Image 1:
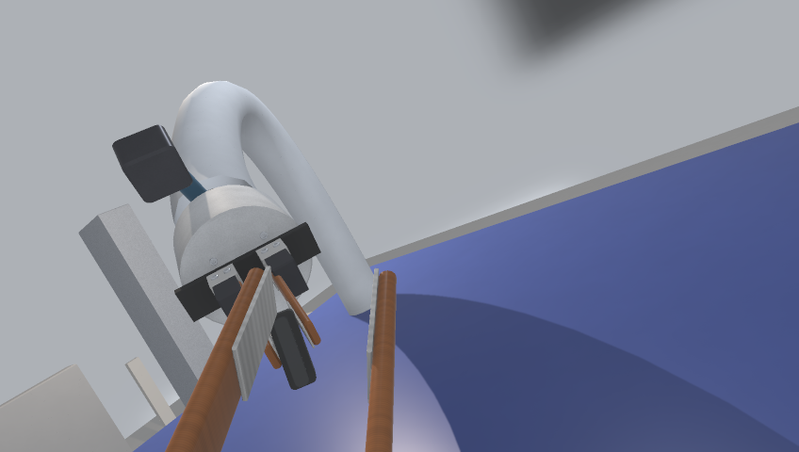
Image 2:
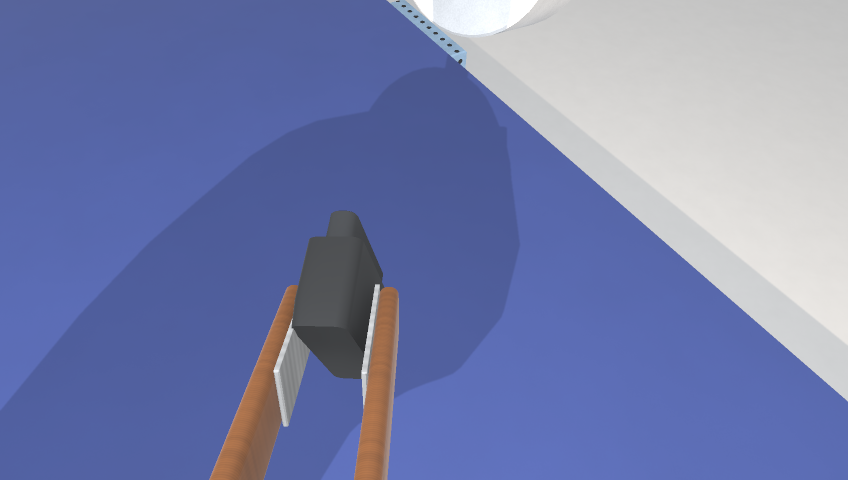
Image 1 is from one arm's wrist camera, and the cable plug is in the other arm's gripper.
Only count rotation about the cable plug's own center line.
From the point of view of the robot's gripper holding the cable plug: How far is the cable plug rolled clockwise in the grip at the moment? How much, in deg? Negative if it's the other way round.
-9
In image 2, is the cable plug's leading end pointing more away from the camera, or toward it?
Away
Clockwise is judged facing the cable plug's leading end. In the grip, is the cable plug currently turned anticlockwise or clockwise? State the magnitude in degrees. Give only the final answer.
9° clockwise
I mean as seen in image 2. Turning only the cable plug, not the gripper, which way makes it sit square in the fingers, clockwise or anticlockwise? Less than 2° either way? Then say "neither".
Clockwise
